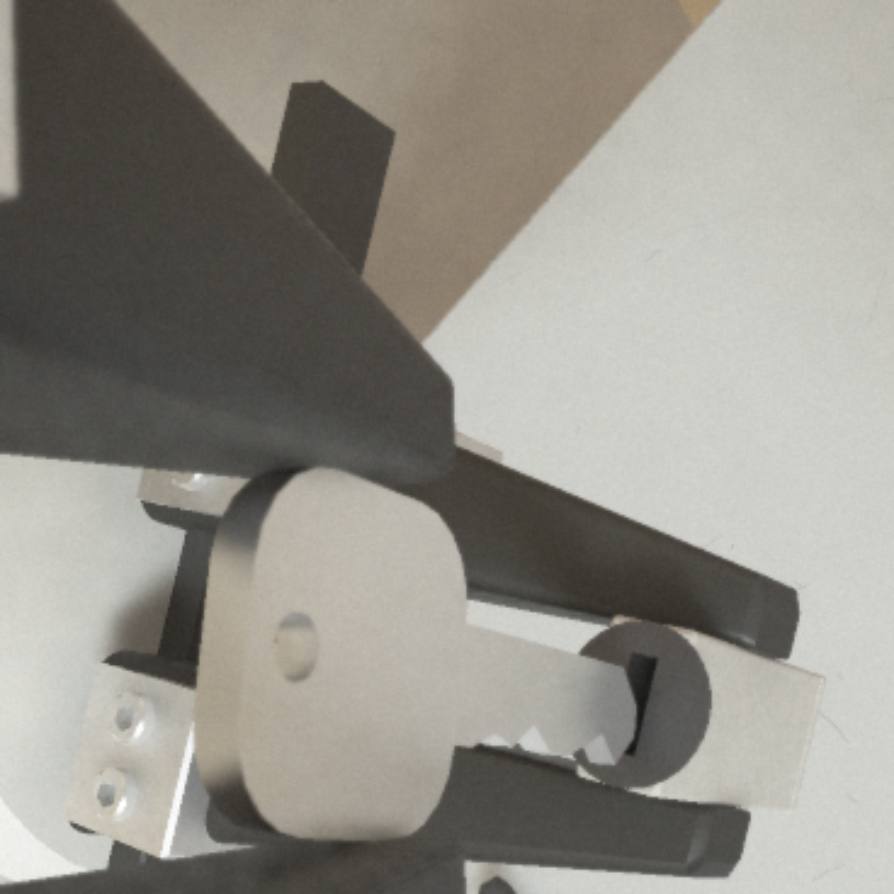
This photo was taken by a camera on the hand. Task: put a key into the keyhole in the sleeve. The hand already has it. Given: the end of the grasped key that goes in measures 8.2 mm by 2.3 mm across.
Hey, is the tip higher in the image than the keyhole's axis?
no
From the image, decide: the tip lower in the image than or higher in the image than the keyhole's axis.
lower
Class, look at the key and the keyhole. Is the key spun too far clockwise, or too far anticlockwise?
anticlockwise
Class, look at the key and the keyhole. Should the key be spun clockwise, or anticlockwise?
clockwise
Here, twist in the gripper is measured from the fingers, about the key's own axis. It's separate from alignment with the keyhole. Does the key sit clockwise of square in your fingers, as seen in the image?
Yes
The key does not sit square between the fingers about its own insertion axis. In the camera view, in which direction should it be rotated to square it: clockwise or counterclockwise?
Counterclockwise
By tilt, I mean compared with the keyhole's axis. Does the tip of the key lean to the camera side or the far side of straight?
It leans to the far side, by 2°.
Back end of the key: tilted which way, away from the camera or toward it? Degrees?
Toward the camera, 2°
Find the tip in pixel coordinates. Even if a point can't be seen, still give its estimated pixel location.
(623, 720)
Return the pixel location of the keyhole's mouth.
(633, 704)
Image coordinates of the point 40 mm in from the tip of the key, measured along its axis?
(327, 657)
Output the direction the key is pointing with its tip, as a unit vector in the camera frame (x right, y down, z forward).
[0.54, 0.12, 0.83]
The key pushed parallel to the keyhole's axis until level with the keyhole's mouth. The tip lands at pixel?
(630, 722)
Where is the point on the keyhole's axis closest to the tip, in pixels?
(625, 702)
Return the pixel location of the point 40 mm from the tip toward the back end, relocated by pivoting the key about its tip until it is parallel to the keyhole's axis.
(311, 655)
